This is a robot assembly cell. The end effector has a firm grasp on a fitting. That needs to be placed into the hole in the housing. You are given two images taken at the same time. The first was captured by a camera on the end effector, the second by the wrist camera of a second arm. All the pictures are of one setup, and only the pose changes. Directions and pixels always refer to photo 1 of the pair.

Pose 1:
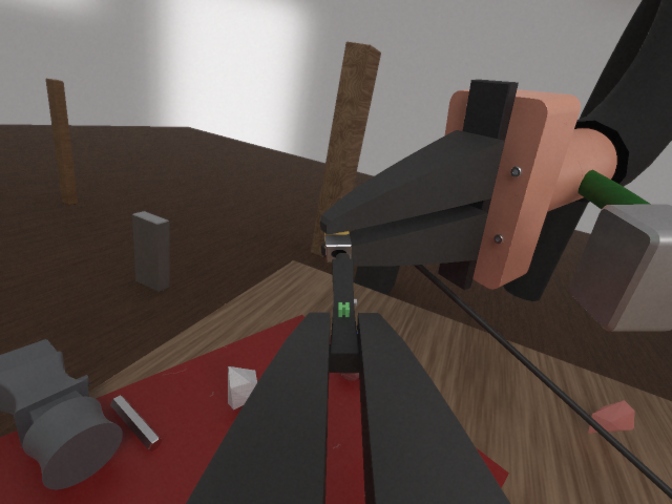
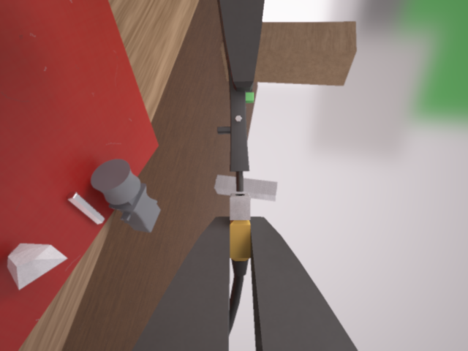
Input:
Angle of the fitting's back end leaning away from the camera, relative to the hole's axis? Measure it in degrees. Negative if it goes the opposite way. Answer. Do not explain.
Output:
1
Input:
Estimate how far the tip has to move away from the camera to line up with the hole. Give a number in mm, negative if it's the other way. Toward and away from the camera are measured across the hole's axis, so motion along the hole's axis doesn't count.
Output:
0
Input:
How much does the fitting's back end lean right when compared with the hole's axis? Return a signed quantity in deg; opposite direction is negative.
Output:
-4
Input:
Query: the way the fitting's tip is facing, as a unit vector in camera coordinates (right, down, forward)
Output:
[0.01, -0.53, 0.85]
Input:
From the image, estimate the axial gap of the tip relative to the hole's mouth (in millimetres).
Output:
1

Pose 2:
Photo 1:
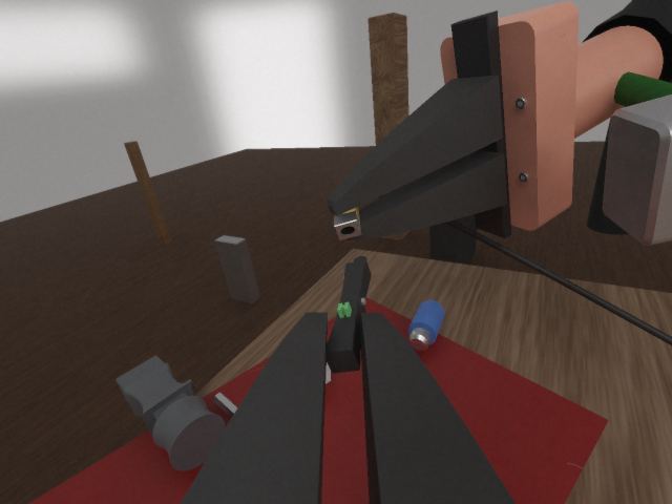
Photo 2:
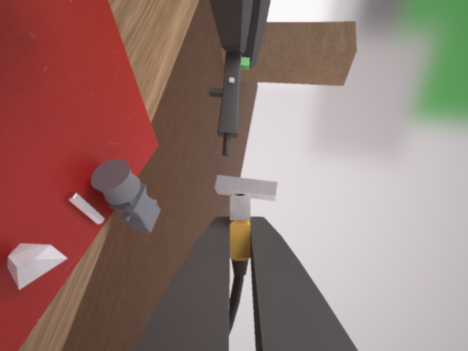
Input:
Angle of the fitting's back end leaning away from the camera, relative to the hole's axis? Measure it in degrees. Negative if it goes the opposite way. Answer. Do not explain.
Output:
-3
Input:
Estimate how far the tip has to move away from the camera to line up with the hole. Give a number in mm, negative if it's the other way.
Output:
-4
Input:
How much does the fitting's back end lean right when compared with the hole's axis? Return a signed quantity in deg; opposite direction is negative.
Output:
-8
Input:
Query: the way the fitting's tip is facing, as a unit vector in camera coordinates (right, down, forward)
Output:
[0.15, -0.49, 0.86]
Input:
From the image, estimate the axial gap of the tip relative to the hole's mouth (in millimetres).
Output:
14

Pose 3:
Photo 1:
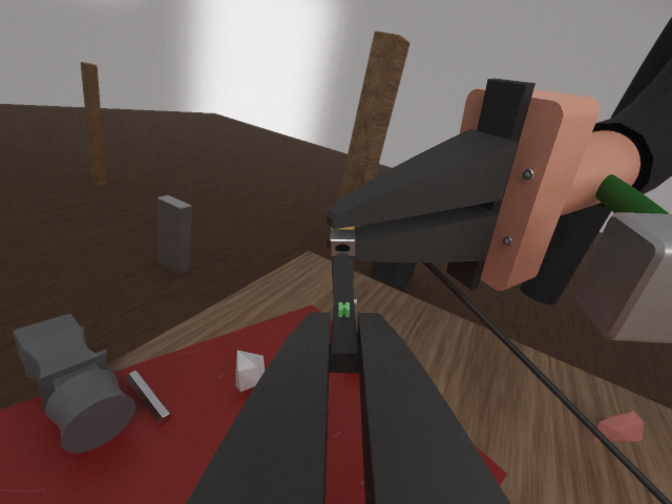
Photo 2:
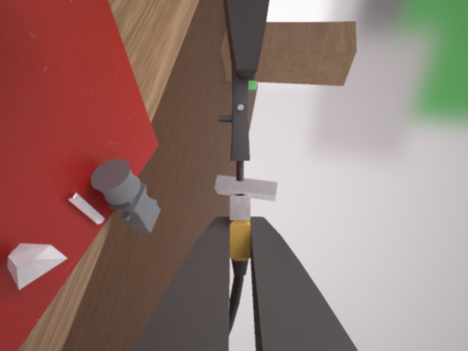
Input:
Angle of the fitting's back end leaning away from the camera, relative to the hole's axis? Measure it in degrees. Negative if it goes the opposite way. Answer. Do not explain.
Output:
0
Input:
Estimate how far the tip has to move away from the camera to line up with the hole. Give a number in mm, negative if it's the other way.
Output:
0
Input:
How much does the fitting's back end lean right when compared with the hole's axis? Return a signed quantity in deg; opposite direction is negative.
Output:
0
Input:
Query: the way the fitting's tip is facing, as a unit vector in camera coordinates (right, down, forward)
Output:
[0.01, -0.53, 0.85]
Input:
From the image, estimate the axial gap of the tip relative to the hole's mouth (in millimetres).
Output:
5

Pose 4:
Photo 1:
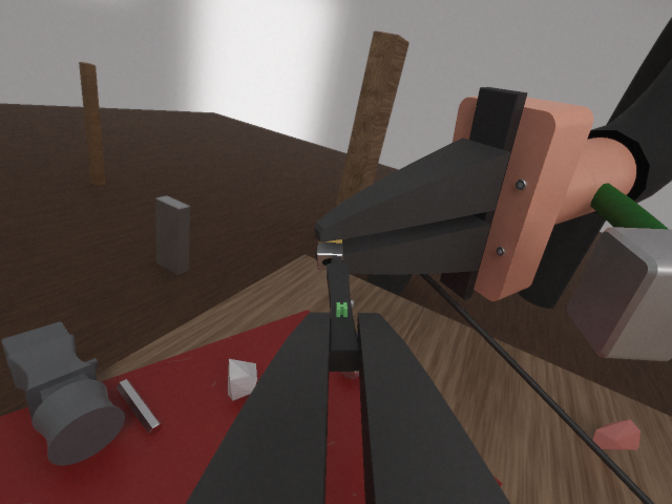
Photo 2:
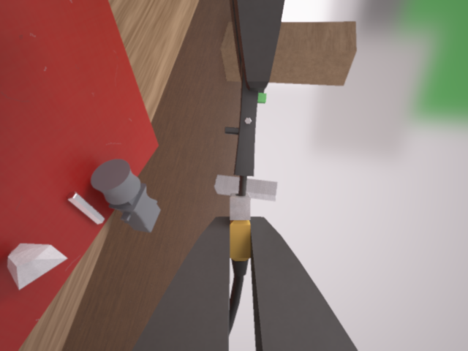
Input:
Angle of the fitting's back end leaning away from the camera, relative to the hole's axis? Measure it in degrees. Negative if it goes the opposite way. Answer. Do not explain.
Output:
-4
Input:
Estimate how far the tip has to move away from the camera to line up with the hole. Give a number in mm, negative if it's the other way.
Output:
1
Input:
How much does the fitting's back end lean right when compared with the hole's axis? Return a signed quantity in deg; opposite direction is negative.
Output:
2
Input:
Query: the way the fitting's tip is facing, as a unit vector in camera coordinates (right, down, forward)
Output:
[-0.04, -0.47, 0.88]
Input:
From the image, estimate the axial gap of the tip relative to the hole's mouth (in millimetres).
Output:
0

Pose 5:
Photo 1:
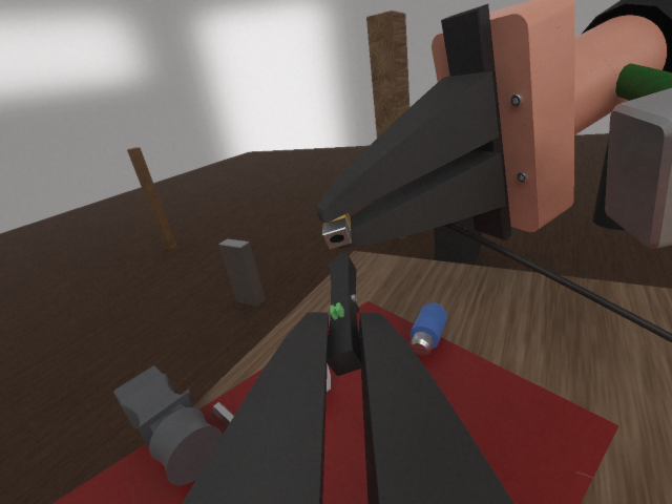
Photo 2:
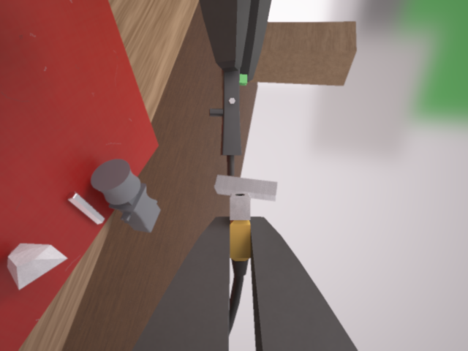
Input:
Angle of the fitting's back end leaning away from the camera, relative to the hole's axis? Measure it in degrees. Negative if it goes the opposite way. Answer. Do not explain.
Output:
0
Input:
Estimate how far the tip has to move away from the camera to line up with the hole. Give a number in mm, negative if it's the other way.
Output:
-3
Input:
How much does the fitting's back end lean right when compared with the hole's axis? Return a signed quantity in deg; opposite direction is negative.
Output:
0
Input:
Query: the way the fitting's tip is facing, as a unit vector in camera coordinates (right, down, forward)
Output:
[0.01, -0.53, 0.85]
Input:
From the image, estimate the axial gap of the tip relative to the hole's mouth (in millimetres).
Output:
7

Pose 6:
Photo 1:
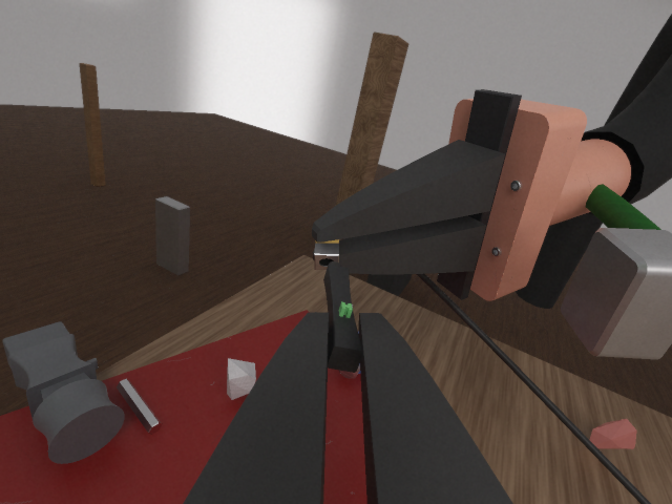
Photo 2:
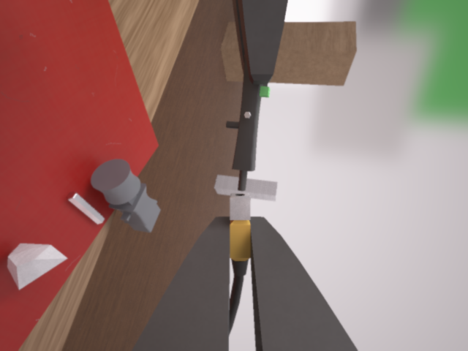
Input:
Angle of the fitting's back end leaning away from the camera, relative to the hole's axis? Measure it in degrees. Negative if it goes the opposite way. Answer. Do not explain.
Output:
-6
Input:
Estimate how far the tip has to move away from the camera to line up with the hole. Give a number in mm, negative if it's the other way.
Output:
1
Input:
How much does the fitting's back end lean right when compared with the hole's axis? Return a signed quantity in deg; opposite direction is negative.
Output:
3
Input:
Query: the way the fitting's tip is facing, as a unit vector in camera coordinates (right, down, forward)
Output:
[-0.05, -0.44, 0.90]
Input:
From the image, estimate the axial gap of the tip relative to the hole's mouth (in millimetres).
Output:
2
